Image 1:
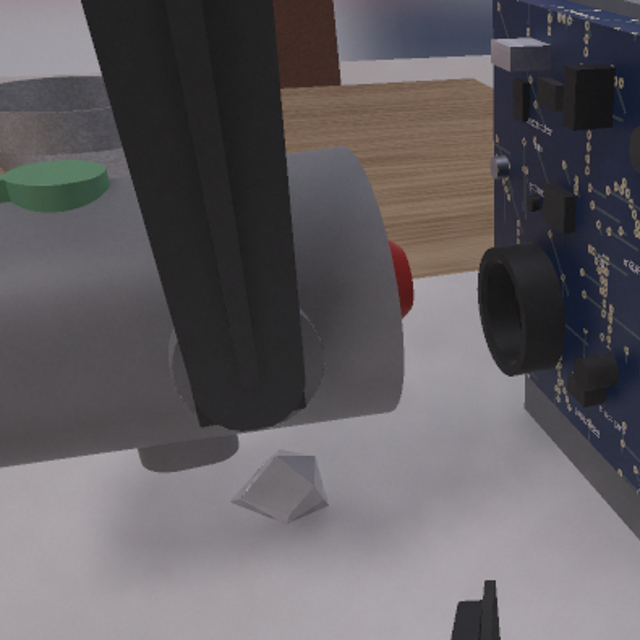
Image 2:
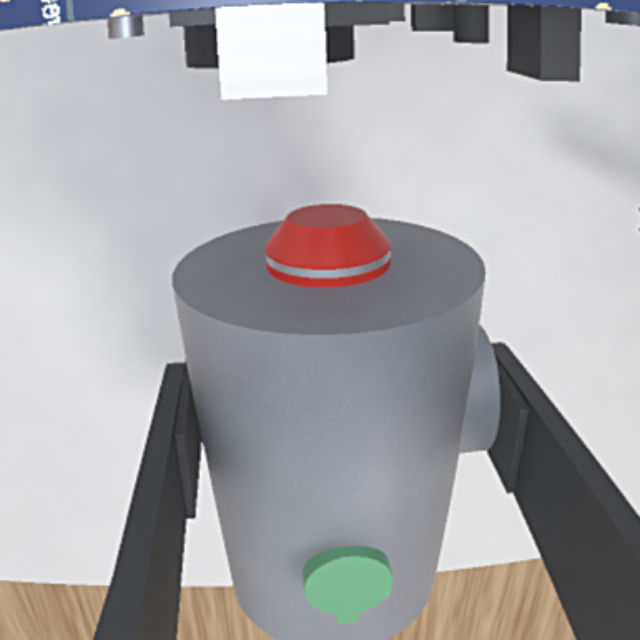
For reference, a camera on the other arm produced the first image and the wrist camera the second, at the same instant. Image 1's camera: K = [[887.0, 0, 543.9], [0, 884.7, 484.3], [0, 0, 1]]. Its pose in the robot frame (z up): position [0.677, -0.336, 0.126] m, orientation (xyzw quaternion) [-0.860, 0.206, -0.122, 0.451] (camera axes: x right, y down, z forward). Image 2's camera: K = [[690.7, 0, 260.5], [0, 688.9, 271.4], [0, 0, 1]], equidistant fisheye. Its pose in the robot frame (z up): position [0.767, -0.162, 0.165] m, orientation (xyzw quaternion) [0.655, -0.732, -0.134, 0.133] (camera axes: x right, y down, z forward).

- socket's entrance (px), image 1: (500, 313)
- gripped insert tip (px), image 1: (403, 278)
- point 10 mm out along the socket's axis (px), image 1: (459, 319)
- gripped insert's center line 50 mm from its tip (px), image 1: (139, 316)
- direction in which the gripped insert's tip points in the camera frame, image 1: [0.90, -0.22, 0.37]
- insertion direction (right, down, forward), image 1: [0.91, -0.22, 0.36]
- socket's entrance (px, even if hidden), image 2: (270, 60)
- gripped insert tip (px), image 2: (326, 215)
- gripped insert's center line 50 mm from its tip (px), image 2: (332, 463)
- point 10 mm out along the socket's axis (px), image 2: (273, 116)
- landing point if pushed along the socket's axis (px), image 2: (322, 65)
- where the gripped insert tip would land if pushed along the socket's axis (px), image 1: (513, 263)
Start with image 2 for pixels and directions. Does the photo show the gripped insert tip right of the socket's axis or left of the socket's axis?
right
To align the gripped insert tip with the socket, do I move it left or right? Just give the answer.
left
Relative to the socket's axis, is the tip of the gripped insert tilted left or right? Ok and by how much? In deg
left, 1 degree
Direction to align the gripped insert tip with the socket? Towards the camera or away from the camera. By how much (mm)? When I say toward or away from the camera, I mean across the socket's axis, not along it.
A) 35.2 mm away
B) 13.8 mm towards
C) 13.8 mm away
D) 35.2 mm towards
C
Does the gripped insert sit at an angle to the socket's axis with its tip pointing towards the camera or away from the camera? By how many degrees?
0 degrees
